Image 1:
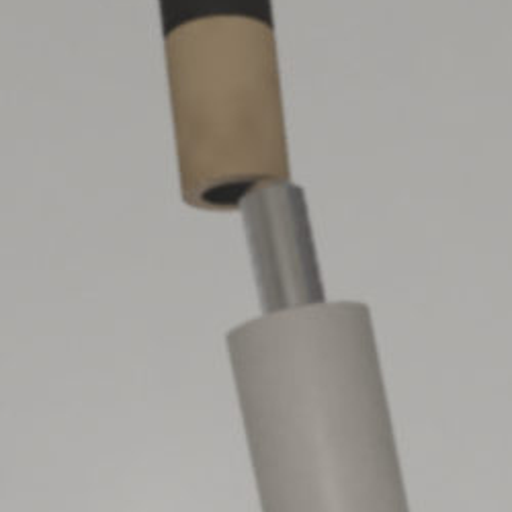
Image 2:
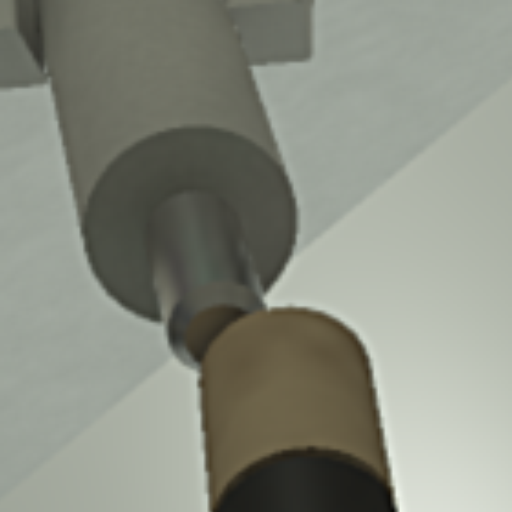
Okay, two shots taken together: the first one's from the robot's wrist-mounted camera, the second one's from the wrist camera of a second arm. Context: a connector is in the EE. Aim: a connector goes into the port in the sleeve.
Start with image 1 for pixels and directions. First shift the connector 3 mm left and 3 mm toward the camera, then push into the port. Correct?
Not yet. That move goes the wrong way. Tilt the connector's rear end 5.4 degrees left, pivoting on its tip. Shift the connector 3 mm left and 3 mm away from the camera. Then guide it straight in.
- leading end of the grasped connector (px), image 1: [269, 187]
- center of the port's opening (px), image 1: [237, 193]
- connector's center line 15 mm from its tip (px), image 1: [307, 372]
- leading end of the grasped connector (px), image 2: [221, 337]
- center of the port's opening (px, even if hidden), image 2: [285, 383]
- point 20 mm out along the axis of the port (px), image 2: [259, 187]
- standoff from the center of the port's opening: 1 mm
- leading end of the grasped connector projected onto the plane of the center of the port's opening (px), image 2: [222, 345]
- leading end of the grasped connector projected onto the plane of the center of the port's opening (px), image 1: [268, 177]
